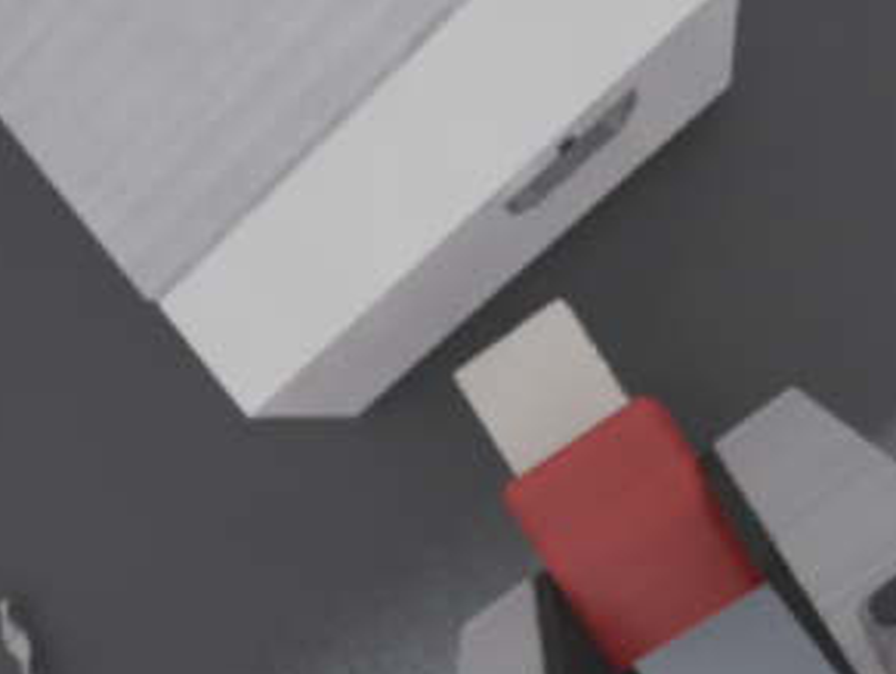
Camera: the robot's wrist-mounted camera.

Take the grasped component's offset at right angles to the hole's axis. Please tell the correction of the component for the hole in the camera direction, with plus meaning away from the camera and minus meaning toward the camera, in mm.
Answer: -2.1 mm

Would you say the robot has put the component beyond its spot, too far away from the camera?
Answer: Yes

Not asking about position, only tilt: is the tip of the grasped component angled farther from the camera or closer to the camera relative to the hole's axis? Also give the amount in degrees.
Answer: 6° farther

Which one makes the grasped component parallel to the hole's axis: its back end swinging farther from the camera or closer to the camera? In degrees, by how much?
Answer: 6° farther

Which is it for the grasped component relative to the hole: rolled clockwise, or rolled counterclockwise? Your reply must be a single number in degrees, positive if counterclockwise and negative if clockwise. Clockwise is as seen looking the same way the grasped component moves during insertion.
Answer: 1

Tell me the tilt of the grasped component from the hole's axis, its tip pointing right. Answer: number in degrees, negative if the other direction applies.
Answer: 6
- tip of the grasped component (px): x=513, y=340
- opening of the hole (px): x=572, y=158
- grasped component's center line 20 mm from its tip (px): x=615, y=502
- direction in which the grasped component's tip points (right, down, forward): [-0.52, -0.85, 0.08]

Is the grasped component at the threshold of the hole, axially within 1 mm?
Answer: no
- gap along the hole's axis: 9.6 mm
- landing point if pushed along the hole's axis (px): x=455, y=269
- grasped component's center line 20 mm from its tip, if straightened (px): x=633, y=490
